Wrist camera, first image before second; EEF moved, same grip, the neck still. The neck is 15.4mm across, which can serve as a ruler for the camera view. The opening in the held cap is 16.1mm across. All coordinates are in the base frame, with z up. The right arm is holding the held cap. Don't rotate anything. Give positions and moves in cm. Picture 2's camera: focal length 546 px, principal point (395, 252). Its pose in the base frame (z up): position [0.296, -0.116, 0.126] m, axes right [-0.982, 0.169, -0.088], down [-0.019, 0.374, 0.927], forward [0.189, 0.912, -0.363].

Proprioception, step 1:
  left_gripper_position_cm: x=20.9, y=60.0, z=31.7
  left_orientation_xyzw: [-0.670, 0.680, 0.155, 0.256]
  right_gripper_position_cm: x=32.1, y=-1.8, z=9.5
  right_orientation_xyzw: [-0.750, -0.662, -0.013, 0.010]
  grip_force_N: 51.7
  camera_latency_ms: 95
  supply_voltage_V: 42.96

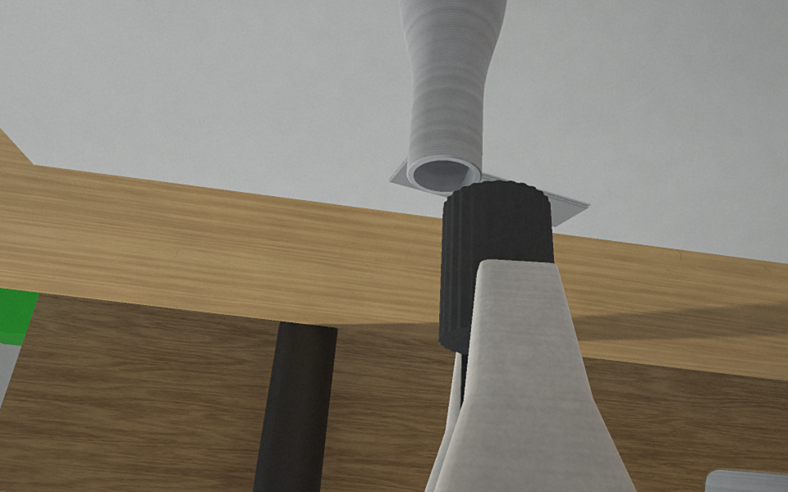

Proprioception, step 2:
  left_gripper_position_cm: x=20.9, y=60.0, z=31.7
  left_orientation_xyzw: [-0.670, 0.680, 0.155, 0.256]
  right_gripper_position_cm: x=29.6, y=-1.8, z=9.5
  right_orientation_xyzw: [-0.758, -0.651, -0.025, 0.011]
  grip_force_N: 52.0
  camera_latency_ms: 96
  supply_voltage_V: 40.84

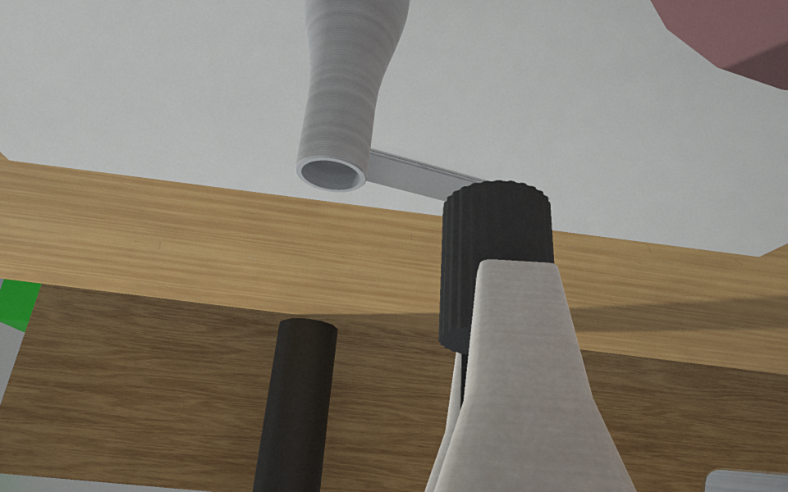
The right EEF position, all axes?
x=29.6, y=-1.8, z=9.5
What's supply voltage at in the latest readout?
40.84 V
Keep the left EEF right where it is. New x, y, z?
x=20.9, y=60.0, z=31.7
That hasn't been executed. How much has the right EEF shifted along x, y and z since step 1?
x=-2.5, y=0.0, z=0.0
